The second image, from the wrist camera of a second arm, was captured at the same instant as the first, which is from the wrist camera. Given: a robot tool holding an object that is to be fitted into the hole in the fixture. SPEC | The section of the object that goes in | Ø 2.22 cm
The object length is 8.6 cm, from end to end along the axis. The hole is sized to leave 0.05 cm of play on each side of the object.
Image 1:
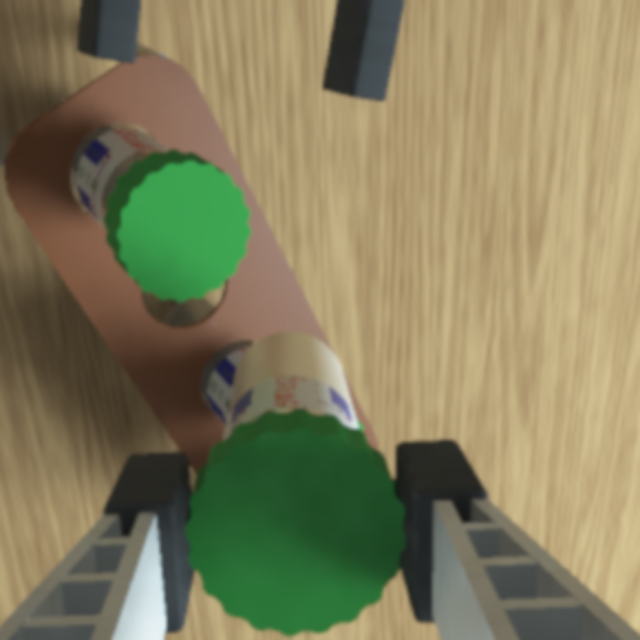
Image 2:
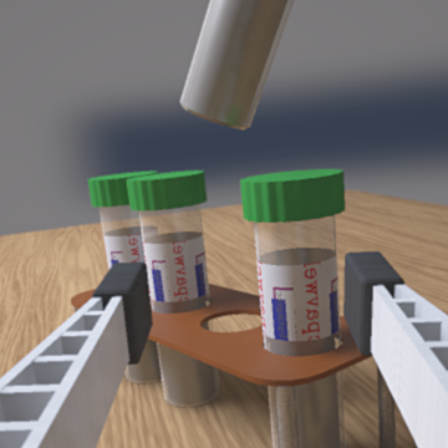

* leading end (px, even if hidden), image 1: (288, 385)
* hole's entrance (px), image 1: (184, 285)
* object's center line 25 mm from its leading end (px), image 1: (290, 415)
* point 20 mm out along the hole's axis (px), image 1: (212, 312)
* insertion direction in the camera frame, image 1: [-0.36, -0.50, 0.79]
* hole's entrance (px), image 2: (234, 320)
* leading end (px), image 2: (214, 117)
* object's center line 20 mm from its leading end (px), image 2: (236, 49)
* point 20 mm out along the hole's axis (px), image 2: (228, 262)
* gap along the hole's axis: 65.6 mm
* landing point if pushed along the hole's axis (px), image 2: (234, 321)
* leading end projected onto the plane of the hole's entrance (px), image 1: (184, 281)
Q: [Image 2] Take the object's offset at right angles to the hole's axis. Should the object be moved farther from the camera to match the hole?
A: Yes
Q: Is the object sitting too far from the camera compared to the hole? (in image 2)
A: No
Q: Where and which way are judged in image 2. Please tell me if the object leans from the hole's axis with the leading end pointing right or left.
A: left
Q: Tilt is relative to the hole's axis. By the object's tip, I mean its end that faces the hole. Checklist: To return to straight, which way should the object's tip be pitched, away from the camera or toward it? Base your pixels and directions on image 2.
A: The tip should be pitched 10° toward the camera.
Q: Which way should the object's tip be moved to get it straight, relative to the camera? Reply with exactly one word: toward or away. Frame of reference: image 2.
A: toward
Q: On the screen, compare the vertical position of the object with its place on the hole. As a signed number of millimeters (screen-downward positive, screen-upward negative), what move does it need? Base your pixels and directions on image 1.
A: +1.0 mm
